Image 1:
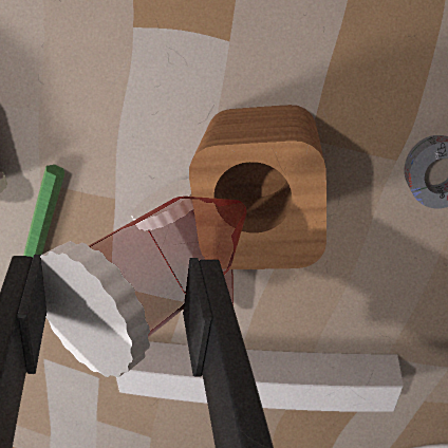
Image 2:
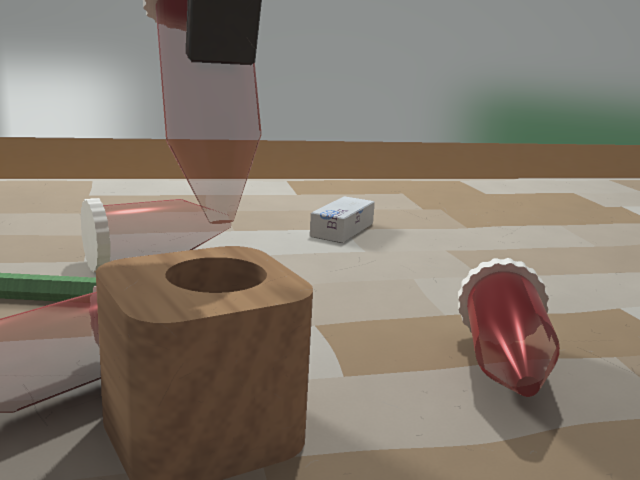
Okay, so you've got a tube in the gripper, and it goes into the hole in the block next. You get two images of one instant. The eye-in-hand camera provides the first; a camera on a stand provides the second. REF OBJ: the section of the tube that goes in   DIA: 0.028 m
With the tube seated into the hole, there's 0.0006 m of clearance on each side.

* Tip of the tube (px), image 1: (237, 209)
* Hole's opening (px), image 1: (252, 198)
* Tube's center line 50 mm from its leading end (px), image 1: (139, 277)
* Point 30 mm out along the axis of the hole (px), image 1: (246, 240)
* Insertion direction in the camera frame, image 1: [0.27, -0.46, 0.85]
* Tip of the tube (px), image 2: (221, 221)
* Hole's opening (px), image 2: (216, 273)
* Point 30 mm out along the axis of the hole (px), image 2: (217, 172)
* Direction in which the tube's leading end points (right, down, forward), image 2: [0.10, 0.99, -0.12]
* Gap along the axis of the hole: 14 mm
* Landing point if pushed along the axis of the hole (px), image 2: (221, 268)
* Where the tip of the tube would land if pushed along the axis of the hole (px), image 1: (241, 191)

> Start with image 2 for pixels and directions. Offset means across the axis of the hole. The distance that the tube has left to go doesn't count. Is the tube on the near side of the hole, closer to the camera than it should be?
No

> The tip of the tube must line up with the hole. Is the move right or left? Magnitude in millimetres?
Left, 1 mm

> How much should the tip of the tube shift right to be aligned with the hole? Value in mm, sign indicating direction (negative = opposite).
-1

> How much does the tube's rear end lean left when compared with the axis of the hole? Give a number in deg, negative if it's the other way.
5

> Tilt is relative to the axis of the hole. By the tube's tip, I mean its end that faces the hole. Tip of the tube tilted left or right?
Right

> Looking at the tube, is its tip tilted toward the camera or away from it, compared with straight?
toward

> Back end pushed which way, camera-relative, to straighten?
Toward the camera.

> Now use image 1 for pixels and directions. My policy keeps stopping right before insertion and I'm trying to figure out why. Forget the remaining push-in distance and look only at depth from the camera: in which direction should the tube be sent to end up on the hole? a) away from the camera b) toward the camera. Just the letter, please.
a

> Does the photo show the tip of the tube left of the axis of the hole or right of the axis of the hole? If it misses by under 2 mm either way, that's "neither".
Left

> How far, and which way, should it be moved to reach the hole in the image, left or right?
5 mm right

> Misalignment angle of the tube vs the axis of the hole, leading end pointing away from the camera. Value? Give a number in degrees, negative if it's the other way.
-2

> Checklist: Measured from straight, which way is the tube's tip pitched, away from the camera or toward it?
The tip is pitched 2° toward the camera.
